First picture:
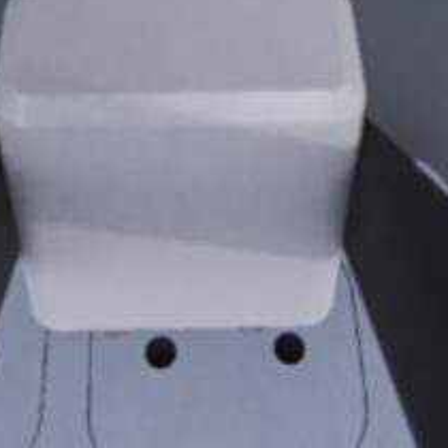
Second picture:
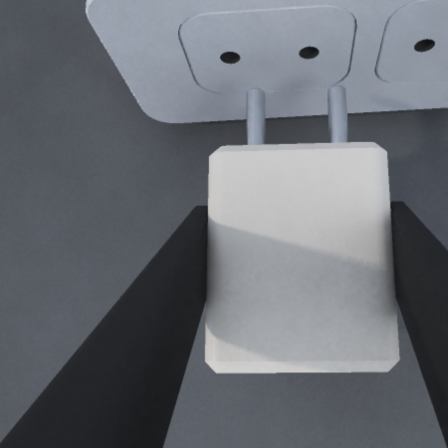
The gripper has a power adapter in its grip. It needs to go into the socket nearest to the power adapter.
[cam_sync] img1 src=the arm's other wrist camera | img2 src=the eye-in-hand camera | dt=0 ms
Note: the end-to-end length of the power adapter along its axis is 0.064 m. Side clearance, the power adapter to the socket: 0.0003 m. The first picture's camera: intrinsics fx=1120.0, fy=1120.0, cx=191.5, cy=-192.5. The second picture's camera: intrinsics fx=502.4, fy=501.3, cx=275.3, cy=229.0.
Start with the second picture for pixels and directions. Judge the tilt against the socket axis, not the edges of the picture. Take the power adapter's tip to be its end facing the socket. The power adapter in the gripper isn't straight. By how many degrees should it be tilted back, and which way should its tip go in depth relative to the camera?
3.8°, tip away from the camera
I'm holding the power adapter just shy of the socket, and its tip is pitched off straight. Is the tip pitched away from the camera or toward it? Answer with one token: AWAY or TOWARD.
TOWARD
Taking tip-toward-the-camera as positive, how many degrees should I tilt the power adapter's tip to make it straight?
-3.8 degrees
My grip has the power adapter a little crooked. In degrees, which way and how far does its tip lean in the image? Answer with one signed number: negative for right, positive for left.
-1.7°
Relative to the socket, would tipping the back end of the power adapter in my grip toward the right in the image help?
Yes
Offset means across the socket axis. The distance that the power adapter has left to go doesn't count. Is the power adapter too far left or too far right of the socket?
right
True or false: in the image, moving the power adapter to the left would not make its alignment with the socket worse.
True
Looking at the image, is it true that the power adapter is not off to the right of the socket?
No
